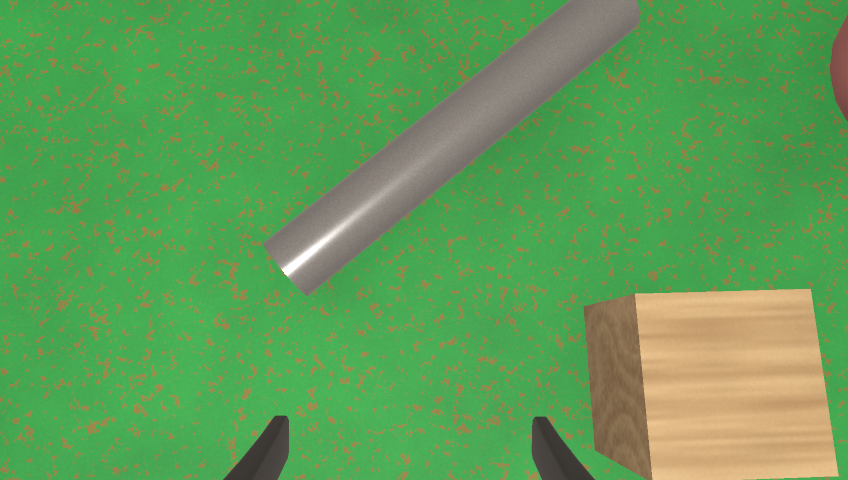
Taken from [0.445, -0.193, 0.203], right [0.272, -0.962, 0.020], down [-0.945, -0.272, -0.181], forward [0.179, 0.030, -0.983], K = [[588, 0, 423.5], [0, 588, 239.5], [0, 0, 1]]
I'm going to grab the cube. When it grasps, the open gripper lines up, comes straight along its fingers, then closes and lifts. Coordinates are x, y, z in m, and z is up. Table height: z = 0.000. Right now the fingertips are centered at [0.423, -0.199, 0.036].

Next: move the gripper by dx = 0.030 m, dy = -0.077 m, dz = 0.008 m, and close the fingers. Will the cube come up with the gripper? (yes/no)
yes

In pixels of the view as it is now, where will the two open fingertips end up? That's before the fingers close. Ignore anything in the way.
[598, 407] and [846, 408]

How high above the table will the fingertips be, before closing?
0.044 m

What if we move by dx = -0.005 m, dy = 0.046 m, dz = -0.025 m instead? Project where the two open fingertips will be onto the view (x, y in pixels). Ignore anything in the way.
[158, 399] and [369, 400]
